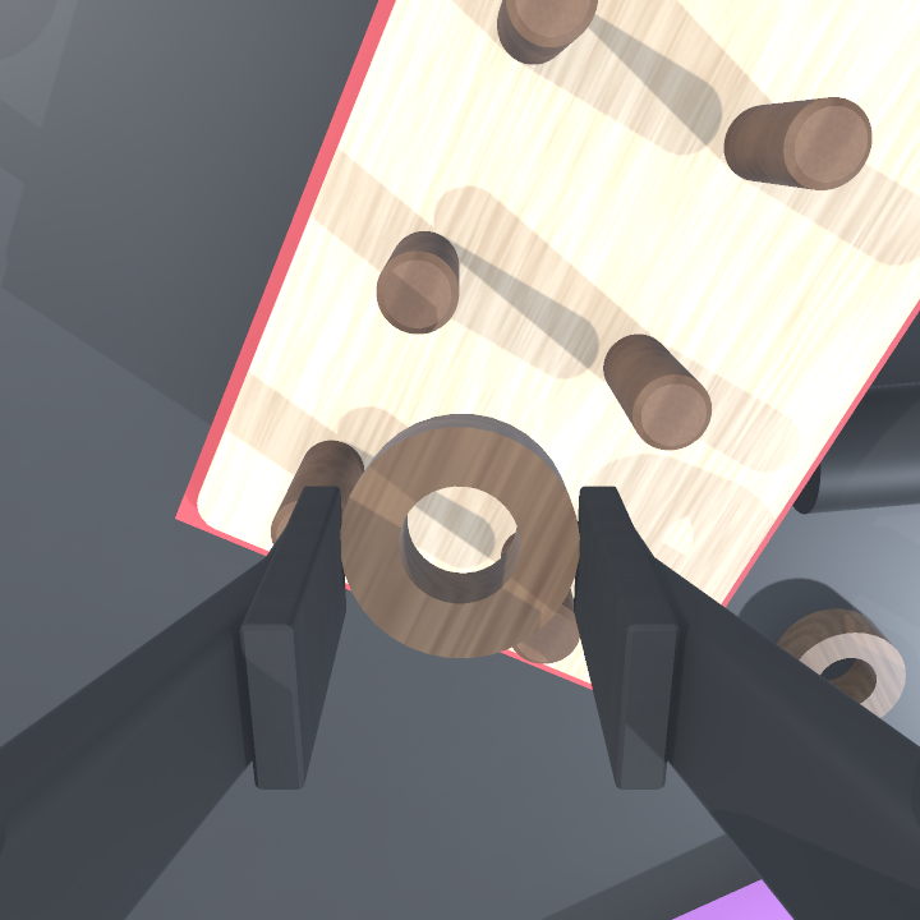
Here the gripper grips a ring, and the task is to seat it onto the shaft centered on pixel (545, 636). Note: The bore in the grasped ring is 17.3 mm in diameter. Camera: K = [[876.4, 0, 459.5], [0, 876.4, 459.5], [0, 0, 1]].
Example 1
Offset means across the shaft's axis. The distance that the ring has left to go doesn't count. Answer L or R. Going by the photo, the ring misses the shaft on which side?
L

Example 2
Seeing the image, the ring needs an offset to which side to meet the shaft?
The right

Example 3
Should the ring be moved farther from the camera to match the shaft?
Yes

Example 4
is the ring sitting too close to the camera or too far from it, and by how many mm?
too close to the camera, 31 mm

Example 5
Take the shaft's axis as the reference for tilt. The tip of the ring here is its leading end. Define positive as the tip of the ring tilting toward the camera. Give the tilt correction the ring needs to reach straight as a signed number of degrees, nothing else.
9.3

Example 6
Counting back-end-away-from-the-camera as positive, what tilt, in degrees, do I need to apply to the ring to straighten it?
9.3 degrees
